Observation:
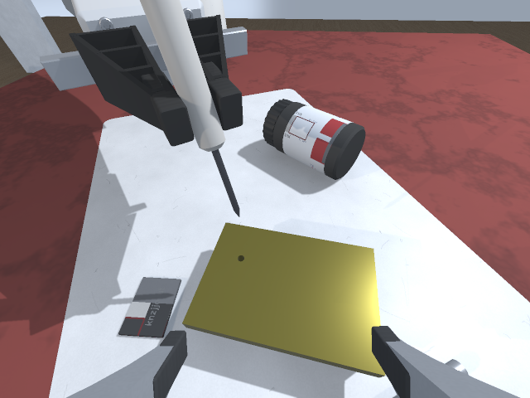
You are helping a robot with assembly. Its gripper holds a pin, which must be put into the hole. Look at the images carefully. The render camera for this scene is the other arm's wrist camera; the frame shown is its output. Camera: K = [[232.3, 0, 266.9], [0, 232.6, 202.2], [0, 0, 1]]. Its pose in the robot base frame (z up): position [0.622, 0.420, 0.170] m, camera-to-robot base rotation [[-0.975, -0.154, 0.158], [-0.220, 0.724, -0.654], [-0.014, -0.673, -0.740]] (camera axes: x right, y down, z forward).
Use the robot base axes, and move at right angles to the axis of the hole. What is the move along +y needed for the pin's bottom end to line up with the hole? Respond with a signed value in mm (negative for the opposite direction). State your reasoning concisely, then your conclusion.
Move right ≈ -2.9 mm, along [-0.90, -0.43, 0.00]
Move farther from the camera ≈ -4.7 mm, along [0.43, -0.90, 0.00]
y: -2.9 × -0.43 + -4.7 × -0.9 = 5.5 mm
Final answer: 5.5
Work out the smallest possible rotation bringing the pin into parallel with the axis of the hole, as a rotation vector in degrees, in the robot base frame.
[-11, -15, 0]
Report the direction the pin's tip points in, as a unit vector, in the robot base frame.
[-0.26, 0.19, -0.95]
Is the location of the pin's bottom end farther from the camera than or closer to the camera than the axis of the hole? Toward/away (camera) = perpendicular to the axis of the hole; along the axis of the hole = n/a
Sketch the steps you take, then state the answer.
Tip at [239, 217], hole at [240, 258]
Gap along the axis ≈ 29.8 mm
Pushed straight in, it lands at [244, 250]
Its miss has a component of 7.3 px farther from the camera
Scale that way ≈ 1.57 px/mm
Offset = 7.3 / 1.57 = 4.6 mm
Final answer: Farther
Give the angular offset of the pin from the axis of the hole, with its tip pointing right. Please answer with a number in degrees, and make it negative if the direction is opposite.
9
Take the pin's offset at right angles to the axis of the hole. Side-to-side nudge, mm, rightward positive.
-2.9 mm
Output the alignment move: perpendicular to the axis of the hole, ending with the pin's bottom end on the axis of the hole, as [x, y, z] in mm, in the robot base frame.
[0.6, 5.5, 0.0]
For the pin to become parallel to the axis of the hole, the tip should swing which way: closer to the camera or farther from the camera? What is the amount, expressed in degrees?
Farther, 17°
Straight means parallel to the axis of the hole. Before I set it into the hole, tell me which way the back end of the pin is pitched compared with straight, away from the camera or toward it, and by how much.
Away from the camera by 17°
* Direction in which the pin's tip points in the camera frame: [0.22, 0.81, 0.54]
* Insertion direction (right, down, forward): [0.01, 0.67, 0.74]
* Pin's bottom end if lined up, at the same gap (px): [234, 226]
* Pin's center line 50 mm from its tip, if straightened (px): [223, 116]
